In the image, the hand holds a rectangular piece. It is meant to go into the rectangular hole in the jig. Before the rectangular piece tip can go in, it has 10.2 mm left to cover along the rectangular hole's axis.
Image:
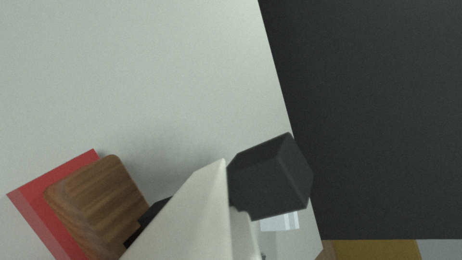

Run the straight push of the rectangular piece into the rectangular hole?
Not yet. Swing the rectangular piece's tail end 8° toward the bottom of the picture and 2° toward the viewer, pivoting on its tip. Shift the rectangular piece 12.6 mm toward the bottom of the picture and 1.3 mm toward the viewer. Then guide it straight in.
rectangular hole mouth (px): (138, 238)
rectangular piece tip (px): (149, 216)
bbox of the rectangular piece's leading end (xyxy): [136, 202, 162, 231]
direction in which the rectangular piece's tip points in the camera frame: [-0.77, 0.37, 0.52]
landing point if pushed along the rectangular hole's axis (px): (140, 217)
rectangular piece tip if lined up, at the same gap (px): (147, 238)
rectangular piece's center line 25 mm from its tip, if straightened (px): (175, 213)
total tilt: 8°
